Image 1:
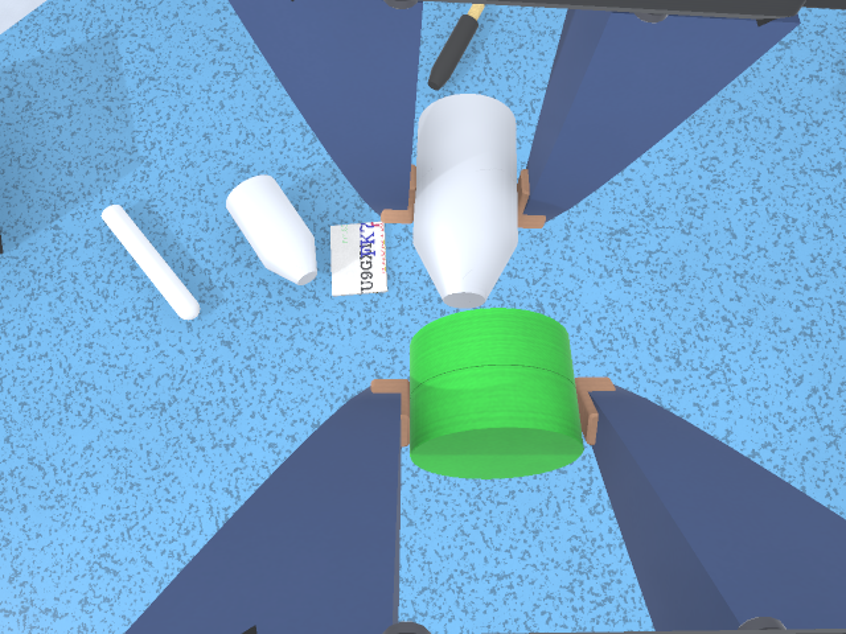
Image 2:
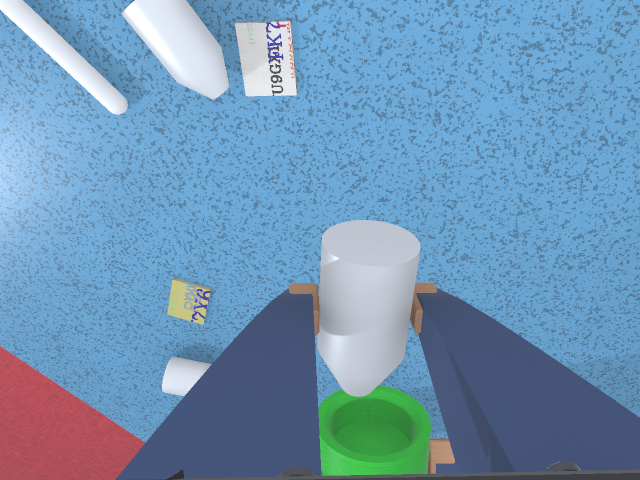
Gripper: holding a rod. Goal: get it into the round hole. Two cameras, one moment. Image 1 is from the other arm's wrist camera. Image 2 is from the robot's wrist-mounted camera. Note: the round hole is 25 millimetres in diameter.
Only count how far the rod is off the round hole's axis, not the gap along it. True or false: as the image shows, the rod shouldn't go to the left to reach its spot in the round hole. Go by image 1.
True

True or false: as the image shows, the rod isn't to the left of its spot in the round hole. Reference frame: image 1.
False

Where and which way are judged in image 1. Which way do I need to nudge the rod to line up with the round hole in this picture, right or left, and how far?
Right, 5 mm

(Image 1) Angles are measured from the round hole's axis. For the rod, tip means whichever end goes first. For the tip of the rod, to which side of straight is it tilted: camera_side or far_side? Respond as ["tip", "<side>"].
["tip", "far_side"]

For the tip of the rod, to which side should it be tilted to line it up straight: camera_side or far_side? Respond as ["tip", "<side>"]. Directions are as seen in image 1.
["tip", "camera_side"]

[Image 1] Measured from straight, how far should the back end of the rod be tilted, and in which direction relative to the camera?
7°, away from the camera

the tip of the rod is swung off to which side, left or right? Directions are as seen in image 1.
left

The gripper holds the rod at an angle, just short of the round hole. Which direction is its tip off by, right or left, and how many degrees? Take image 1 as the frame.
Left, 4 degrees
